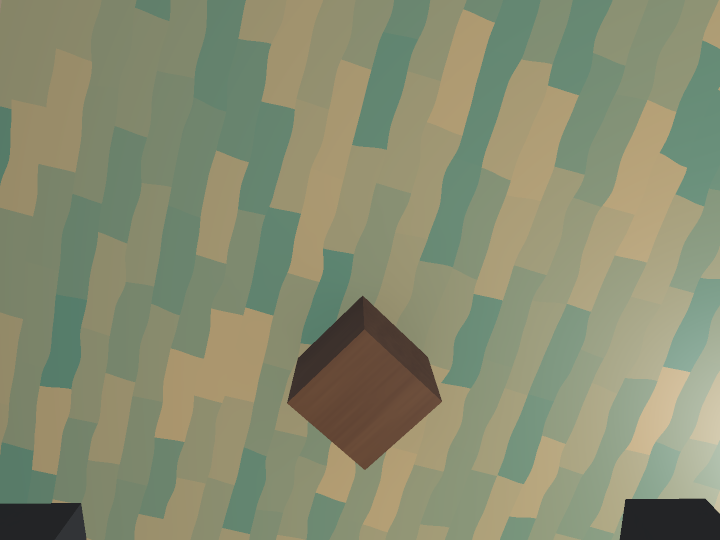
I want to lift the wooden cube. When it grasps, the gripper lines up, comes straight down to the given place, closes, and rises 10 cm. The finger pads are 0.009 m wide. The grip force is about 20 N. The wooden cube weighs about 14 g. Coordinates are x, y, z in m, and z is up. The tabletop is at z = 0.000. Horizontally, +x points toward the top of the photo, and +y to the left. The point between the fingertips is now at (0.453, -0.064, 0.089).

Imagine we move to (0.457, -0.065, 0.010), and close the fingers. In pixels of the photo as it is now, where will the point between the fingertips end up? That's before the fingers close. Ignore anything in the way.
(357, 324)

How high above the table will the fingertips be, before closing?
0.010 m

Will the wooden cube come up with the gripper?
No
